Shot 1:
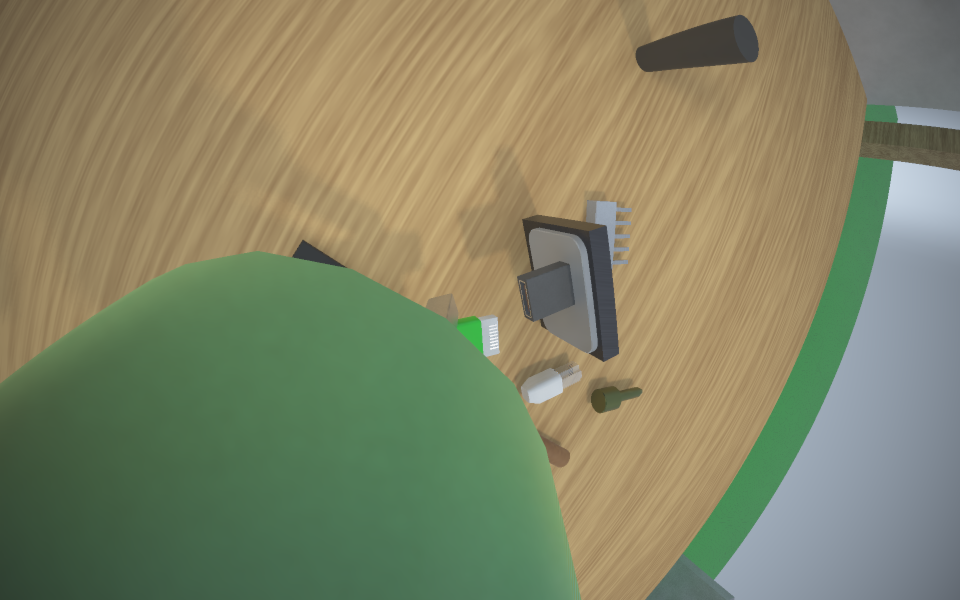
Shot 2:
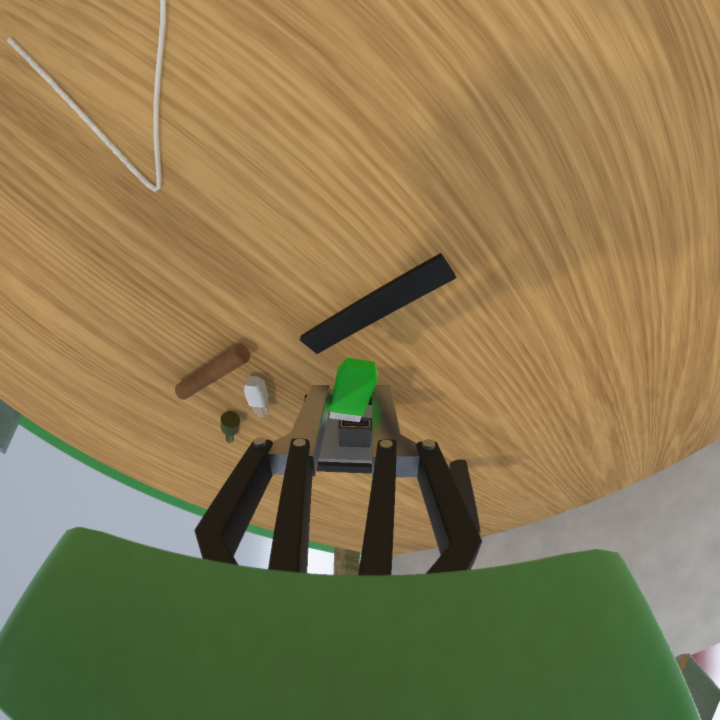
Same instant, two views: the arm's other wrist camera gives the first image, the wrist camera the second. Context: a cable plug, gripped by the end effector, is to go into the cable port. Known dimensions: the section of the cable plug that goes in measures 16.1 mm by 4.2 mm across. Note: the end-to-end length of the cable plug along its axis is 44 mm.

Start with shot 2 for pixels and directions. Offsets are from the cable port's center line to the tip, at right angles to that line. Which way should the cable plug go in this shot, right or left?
It should go right.

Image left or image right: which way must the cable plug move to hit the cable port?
Image right

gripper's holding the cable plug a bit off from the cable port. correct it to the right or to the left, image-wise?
to the right

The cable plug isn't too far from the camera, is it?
No, it isn't.

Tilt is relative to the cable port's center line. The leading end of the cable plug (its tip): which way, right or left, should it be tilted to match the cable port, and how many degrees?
Right, 9°

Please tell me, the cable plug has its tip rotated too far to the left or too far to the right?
Too far to the left.

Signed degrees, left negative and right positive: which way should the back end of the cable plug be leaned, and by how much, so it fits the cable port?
-9°
